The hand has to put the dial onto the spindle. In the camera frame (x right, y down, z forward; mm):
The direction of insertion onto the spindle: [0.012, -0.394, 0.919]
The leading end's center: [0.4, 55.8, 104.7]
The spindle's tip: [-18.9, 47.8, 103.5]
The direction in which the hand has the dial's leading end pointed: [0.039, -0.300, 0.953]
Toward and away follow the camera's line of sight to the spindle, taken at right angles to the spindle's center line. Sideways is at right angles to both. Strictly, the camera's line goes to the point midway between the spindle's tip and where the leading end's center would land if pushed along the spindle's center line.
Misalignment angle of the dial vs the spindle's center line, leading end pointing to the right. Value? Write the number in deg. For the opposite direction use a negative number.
2
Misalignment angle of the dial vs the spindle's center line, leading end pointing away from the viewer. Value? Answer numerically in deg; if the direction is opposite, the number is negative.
6
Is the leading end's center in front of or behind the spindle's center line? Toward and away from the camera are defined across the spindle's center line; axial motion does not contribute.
Behind
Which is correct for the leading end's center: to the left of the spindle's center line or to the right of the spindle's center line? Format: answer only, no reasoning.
Right
